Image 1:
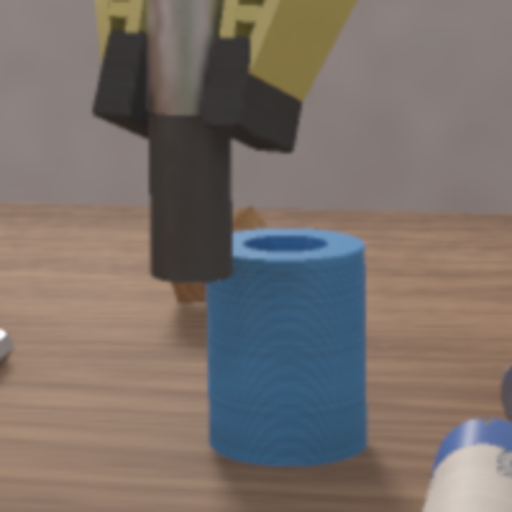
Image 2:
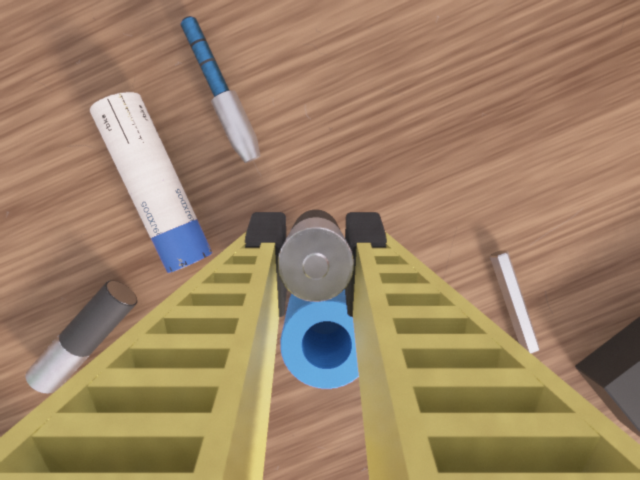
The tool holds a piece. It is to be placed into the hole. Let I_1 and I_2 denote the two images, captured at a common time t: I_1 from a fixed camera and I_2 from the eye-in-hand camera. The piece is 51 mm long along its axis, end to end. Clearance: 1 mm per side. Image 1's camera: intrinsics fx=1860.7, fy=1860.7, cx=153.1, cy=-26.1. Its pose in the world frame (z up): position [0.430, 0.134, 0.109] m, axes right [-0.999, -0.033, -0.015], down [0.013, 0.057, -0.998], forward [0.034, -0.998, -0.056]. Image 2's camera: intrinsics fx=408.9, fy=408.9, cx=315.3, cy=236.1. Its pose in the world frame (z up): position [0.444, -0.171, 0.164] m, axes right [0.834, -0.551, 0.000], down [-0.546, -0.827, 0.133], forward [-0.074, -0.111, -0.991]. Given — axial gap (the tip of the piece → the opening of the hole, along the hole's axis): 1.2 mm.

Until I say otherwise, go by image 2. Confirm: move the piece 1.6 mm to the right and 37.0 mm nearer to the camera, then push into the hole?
Not yet. That move goes the wrong way. Shift the piece 1.6 mm to the right and 37.0 mm further from the camera. Then slide it straight in.
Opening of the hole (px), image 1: (285, 243)
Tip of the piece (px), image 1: (191, 275)
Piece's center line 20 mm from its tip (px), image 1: (190, 160)
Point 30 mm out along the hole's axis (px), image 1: (283, 86)
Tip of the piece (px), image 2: (315, 232)
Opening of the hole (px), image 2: (326, 345)
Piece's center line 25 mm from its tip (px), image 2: (315, 244)
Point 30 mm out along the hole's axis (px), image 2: (330, 392)
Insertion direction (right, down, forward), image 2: [0.00, -0.13, 0.99]
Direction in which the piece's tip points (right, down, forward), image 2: [0.00, -0.13, 0.99]
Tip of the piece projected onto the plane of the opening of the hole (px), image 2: (315, 232)
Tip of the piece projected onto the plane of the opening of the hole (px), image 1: (191, 282)
